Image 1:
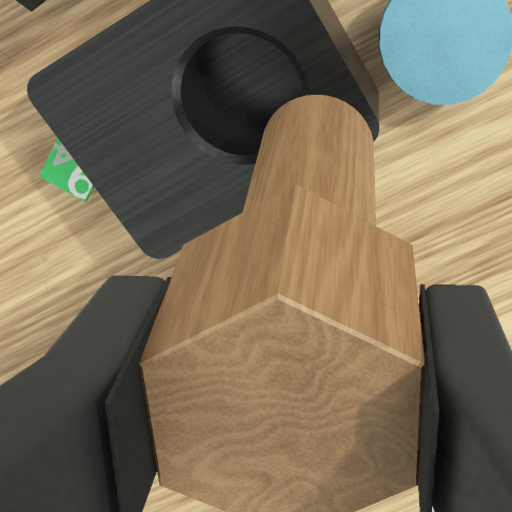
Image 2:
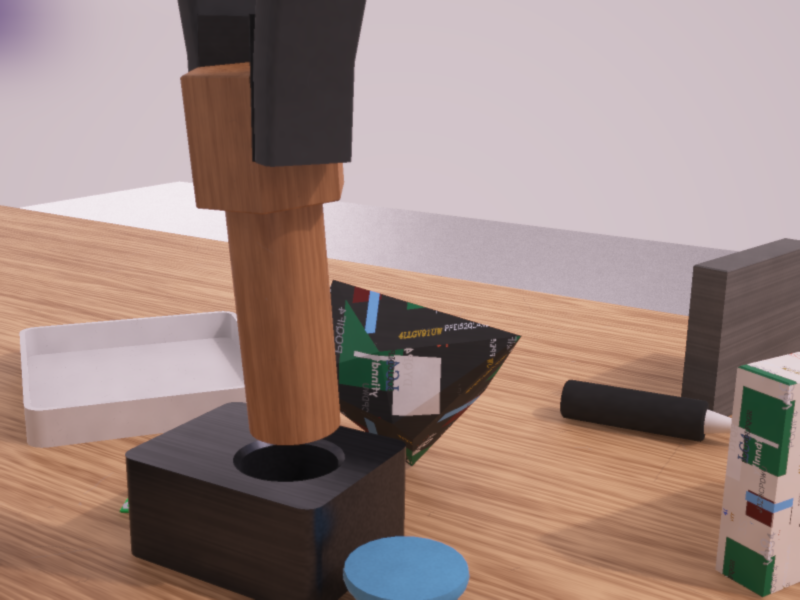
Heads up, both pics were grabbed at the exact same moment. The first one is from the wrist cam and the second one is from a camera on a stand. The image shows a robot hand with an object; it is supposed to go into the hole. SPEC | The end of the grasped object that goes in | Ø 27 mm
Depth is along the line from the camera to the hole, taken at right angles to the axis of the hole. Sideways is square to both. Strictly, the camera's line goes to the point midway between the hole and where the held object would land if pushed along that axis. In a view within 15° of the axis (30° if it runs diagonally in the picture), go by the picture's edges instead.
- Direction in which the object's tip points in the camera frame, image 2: [0.05, 0.95, 0.32]
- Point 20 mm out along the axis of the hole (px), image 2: x=288, y=399
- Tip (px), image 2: x=295, y=424
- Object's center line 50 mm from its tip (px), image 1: x=306, y=247
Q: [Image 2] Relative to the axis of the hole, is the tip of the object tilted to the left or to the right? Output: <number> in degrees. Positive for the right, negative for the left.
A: 4
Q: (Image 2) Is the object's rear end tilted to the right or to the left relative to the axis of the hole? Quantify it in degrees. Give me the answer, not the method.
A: Left, 4 degrees
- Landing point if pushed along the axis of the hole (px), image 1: x=322, y=126
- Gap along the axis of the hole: 20.5 mm
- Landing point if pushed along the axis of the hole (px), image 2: x=296, y=487
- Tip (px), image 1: x=318, y=149
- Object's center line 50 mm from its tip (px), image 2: x=279, y=262
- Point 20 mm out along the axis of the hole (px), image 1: x=229, y=118
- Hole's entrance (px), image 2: x=289, y=457
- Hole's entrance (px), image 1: x=240, y=98
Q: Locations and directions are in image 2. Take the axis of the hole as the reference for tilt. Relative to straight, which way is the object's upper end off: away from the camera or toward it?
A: Its upper end is off toward the camera.
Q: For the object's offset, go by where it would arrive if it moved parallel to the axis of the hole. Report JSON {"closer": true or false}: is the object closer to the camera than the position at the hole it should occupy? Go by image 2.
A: {"closer": true}
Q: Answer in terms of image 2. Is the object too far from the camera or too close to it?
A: Too close to the camera, by 22.1 mm.
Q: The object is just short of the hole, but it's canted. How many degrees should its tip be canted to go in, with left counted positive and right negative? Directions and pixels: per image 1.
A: -3°
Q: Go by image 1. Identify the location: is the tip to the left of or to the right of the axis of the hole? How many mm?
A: Right, 22.2 mm
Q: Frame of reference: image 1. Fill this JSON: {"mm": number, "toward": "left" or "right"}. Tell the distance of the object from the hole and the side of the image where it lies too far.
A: {"mm": 22.2, "toward": "right"}
